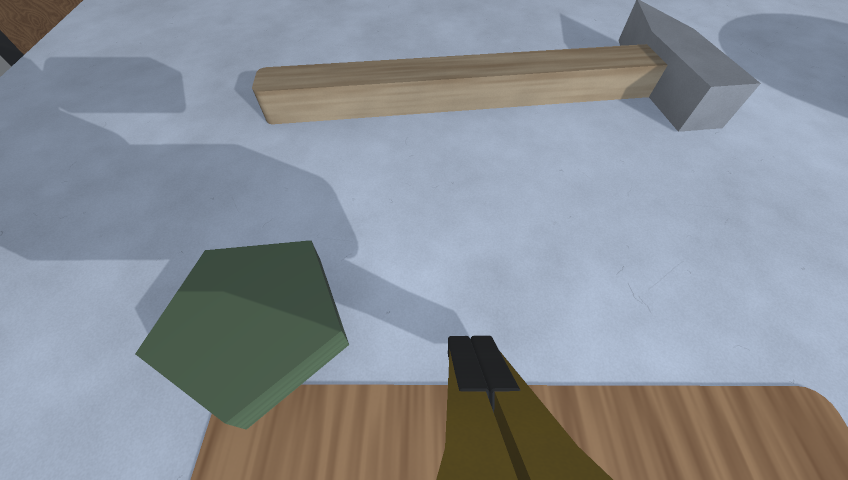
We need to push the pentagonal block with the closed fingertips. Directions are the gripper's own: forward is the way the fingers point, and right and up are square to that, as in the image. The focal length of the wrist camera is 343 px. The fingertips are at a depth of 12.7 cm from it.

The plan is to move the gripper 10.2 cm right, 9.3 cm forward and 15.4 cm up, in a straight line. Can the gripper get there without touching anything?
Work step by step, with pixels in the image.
Path of the gripper's tip: (470, 345) to (621, 31)
Height above the table: 0.6 cm to 3.6 cm
Nothing is in the way.
Answer: Yes

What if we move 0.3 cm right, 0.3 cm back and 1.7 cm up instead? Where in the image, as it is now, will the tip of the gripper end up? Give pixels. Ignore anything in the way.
(479, 302)
